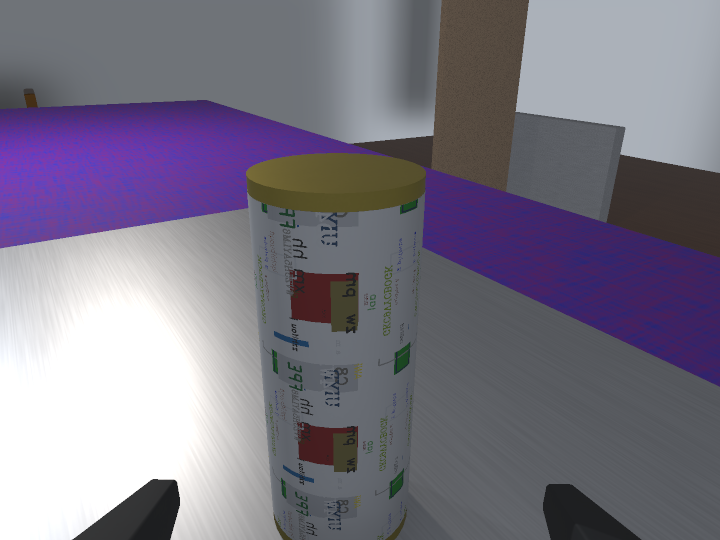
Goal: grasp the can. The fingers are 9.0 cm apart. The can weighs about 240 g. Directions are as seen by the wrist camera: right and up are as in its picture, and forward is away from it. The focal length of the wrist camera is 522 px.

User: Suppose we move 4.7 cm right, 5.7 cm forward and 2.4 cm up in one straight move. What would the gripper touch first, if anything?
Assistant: The can

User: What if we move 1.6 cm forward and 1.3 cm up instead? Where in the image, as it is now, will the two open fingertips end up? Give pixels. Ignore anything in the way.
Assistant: (198, 418) and (524, 422)

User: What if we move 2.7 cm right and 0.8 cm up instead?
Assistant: (288, 457) and (654, 461)

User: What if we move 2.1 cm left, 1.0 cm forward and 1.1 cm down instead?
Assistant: (110, 515) and (450, 519)

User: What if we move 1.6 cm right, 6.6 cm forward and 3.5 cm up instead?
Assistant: (283, 321) and (524, 324)
